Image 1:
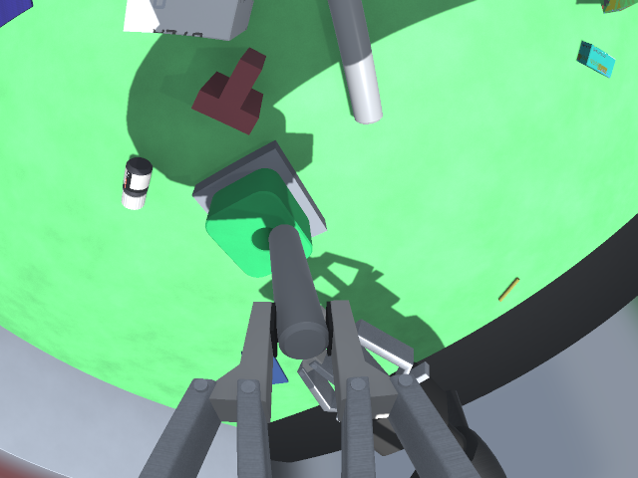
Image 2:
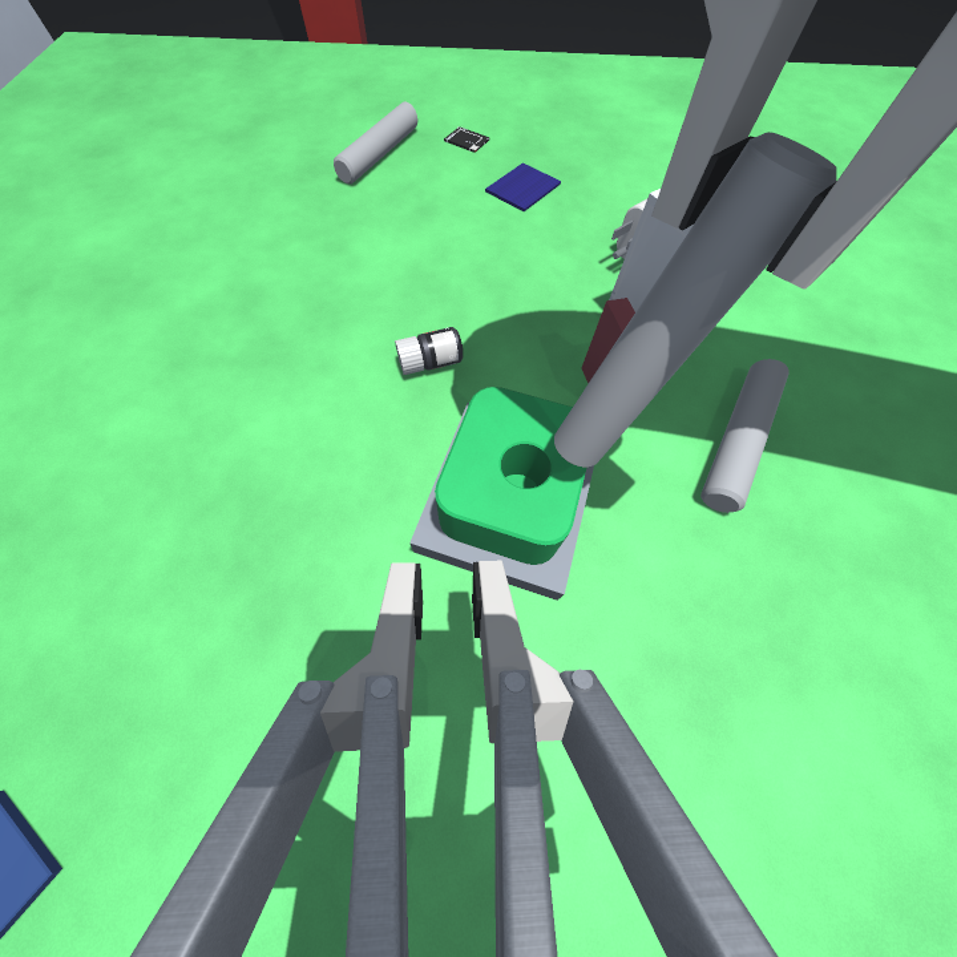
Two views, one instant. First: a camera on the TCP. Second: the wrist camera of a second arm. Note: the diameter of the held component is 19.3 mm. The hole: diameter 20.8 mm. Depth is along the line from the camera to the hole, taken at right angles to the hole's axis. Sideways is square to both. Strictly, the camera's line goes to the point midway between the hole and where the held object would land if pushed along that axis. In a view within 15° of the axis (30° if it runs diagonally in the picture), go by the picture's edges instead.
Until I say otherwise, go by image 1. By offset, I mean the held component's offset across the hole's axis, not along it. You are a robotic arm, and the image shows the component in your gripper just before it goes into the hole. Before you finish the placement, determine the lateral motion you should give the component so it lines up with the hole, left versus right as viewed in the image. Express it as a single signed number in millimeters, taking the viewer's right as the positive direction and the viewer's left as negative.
-11.2 mm

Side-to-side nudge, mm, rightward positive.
-11.2 mm

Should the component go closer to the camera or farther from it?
Farther

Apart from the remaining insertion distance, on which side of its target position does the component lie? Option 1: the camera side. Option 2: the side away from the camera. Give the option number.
1

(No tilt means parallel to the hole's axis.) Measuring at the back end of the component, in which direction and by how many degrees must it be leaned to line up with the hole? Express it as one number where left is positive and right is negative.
+3°

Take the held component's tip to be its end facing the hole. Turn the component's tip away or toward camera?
toward

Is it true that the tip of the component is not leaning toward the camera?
Yes
